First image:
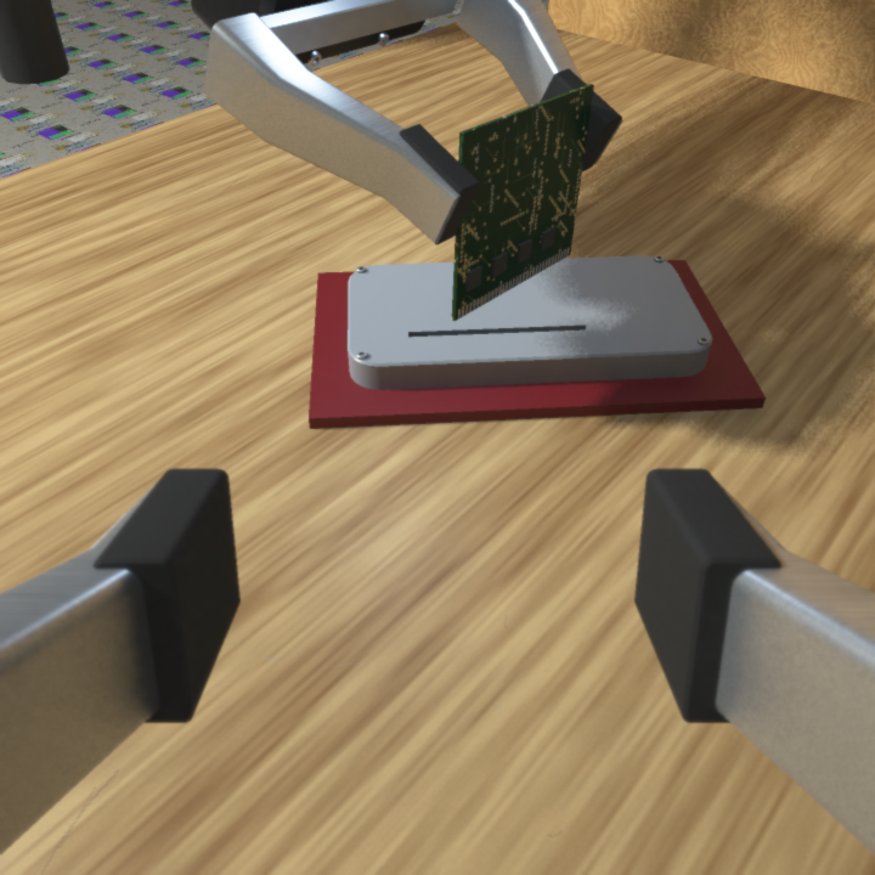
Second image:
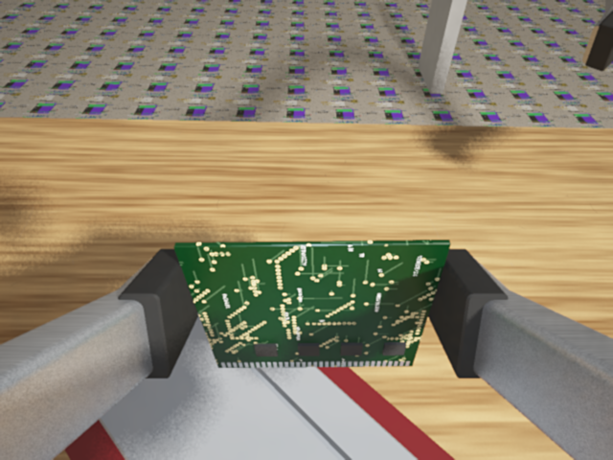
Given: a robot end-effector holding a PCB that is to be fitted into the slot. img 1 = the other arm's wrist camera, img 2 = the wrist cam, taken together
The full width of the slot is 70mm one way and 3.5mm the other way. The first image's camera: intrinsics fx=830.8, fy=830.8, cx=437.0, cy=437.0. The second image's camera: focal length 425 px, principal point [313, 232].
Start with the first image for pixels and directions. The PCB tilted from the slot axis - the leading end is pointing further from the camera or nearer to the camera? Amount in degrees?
nearer, 3°

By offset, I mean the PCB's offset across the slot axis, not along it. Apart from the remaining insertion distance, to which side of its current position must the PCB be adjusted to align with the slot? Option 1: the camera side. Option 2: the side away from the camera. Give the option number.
2

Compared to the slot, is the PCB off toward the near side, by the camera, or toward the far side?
Toward the near side, 7.6 mm.

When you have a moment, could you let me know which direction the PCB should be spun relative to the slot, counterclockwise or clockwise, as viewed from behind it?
Clockwise

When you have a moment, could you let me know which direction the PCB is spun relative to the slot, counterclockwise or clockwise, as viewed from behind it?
Counterclockwise

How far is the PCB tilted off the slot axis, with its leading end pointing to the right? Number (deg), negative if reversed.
-1
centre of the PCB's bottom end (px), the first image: [514, 285]
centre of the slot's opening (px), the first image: [498, 330]
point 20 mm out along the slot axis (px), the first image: [500, 286]
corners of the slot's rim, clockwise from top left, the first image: [408, 331], [586, 324], [587, 329], [408, 337]
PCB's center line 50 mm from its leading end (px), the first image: [528, 148]
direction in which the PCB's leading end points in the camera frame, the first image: [-0.03, 0.77, 0.63]
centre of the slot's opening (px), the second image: [304, 418]
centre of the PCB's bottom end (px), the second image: [315, 365]
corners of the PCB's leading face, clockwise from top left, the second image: [222, 364], [407, 362], [408, 366], [222, 368]
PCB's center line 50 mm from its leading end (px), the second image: [312, 276]
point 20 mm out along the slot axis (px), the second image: [305, 395]
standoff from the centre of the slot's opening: 25.3 mm
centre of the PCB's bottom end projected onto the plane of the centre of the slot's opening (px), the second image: [312, 396]
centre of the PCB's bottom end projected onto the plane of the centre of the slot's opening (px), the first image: [510, 342]
